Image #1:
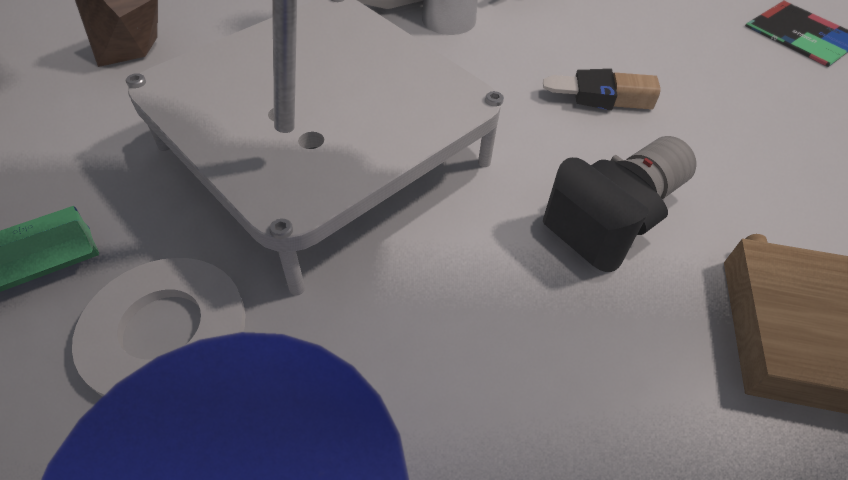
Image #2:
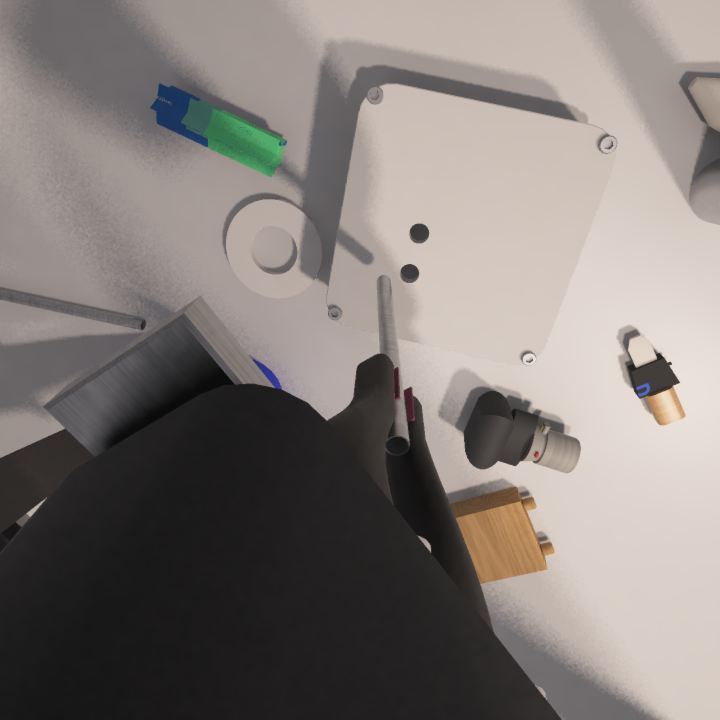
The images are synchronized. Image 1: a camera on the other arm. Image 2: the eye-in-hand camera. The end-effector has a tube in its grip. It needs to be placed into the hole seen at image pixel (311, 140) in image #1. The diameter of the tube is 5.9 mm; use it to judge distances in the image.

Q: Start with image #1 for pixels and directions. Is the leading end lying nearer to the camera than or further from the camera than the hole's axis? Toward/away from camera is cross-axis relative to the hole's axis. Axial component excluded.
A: nearer
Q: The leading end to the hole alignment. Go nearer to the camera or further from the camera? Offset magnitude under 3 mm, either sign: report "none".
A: further
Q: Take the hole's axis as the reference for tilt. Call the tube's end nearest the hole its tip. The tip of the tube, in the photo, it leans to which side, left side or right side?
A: left
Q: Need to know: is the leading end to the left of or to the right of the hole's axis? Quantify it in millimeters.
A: left, 7.3 mm
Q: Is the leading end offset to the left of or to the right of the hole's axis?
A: left
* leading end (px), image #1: (284, 126)
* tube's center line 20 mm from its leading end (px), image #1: (284, 67)
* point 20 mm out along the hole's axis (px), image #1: (302, 89)
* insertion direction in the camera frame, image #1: [-0.03, 0.62, 0.79]
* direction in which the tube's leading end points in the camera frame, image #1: [-0.19, 0.64, 0.74]
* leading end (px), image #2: (383, 281)
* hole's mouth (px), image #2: (409, 273)
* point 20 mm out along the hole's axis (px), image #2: (406, 286)
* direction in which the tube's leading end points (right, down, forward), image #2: [0.01, -0.49, 0.87]
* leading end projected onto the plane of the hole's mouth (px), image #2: (386, 274)
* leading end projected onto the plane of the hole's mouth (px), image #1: (290, 157)
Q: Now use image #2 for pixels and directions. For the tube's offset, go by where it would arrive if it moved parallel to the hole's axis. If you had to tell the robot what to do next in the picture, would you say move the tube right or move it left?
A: I'd say move it right.
